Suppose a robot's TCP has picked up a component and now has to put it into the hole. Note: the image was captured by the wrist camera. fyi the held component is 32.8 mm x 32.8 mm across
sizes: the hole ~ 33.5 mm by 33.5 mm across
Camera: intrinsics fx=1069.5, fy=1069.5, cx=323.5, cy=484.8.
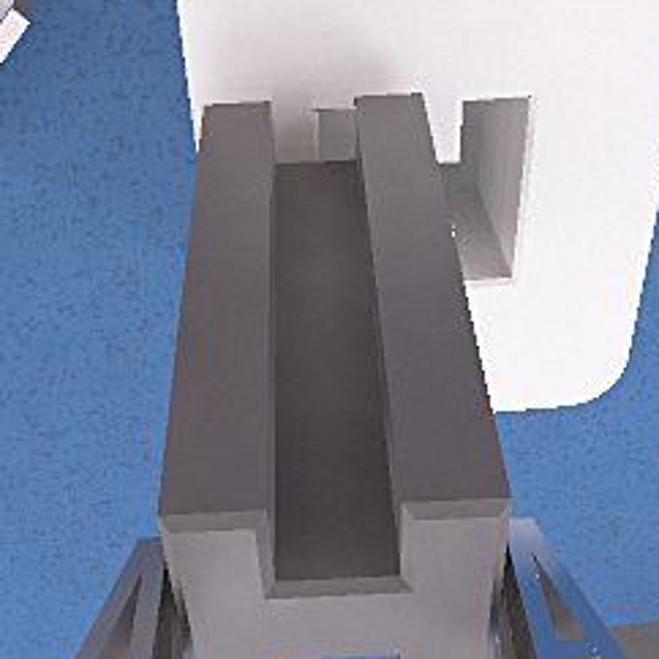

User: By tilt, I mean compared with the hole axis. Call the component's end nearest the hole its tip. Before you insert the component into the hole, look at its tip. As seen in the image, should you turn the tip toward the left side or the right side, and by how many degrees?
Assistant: The left side, 3 degrees

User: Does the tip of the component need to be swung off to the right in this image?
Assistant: No.

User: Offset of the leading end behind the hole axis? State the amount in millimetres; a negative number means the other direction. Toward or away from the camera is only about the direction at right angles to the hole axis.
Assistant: -8.2

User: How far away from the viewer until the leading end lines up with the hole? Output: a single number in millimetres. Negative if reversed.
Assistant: 8.2

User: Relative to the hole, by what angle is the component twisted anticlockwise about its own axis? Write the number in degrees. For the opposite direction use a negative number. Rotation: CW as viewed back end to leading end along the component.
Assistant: 0

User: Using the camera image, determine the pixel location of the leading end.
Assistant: [317, 193]

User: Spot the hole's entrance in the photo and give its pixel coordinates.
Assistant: [422, 203]

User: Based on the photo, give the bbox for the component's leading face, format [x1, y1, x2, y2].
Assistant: [215, 99, 413, 277]

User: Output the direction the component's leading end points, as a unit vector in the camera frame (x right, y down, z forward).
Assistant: [-0.03, -0.70, 0.72]

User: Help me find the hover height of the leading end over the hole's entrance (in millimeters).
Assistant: 2.7 mm

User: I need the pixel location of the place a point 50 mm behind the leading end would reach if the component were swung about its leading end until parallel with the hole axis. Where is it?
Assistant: [350, 389]

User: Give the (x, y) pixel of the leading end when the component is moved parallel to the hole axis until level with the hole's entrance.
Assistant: [316, 185]
